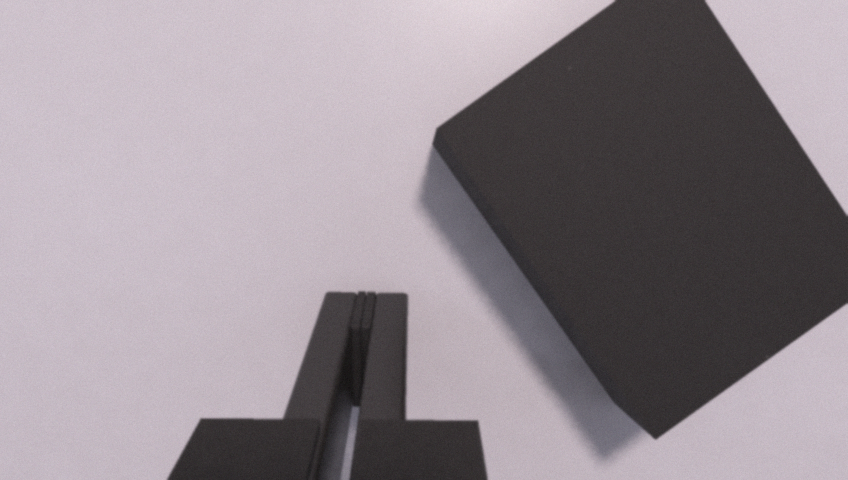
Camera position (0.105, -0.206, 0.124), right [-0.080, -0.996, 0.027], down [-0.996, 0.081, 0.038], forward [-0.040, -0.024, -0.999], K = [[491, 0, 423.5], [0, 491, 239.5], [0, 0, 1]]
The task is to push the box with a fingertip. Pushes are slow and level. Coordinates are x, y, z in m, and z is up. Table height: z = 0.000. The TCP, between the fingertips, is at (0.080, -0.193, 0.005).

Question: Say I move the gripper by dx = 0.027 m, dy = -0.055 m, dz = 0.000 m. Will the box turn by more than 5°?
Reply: Yes
